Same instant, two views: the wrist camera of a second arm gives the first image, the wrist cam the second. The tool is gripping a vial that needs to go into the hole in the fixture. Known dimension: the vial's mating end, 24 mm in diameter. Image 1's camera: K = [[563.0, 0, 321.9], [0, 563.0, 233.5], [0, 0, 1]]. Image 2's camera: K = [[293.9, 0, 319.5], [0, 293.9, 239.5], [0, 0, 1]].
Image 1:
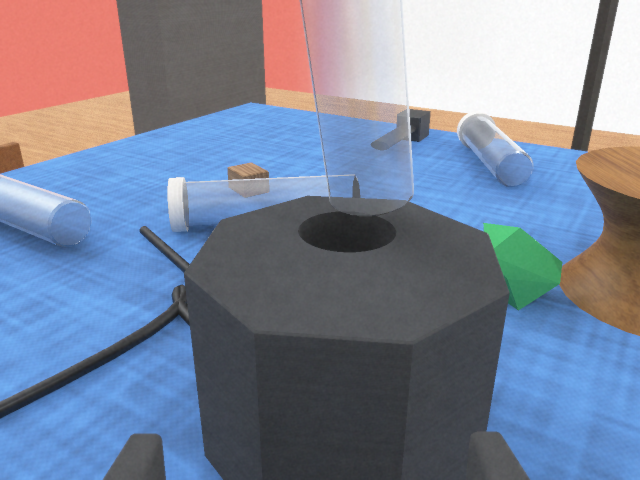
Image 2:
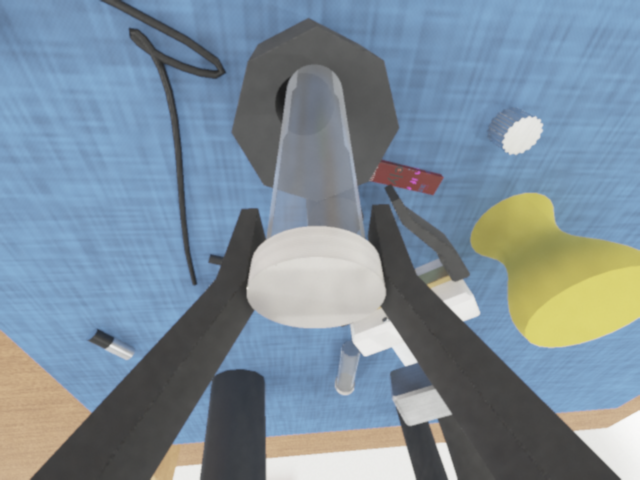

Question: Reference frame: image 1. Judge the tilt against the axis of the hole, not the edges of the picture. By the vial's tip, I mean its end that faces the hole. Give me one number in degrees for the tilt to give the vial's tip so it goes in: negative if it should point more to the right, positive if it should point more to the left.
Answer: +8°
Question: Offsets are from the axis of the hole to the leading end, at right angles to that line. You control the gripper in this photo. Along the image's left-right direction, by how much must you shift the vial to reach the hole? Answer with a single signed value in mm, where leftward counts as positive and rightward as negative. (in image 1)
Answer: +6.7 mm
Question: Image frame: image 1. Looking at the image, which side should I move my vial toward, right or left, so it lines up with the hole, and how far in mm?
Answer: Left, 6.7 mm
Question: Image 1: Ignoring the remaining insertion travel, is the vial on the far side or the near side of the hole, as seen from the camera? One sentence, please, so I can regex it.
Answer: It is on the far side.
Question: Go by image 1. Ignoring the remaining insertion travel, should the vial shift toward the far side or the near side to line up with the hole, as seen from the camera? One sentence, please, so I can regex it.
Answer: It should shift toward the near side.
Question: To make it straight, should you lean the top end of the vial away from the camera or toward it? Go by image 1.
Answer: away
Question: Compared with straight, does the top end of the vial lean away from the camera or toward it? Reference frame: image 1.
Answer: toward
